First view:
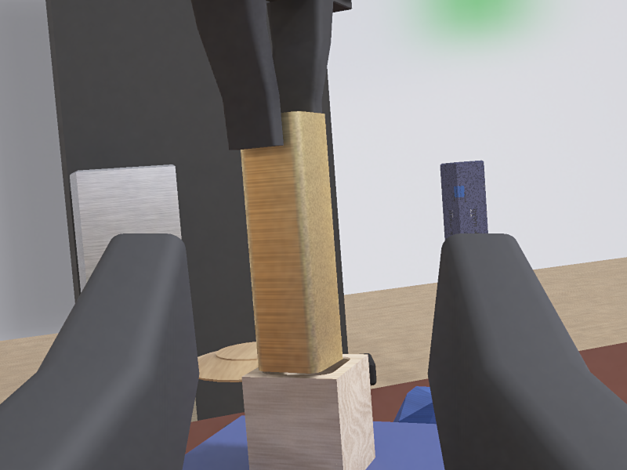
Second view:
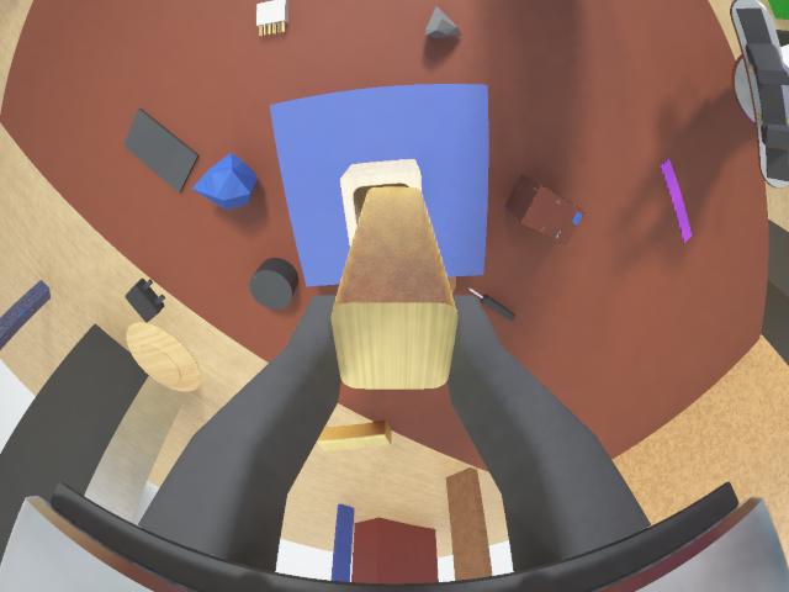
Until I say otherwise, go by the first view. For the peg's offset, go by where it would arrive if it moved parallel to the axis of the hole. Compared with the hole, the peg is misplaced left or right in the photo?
Left
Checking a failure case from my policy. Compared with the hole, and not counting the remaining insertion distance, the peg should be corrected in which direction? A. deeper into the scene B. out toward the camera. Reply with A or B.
A
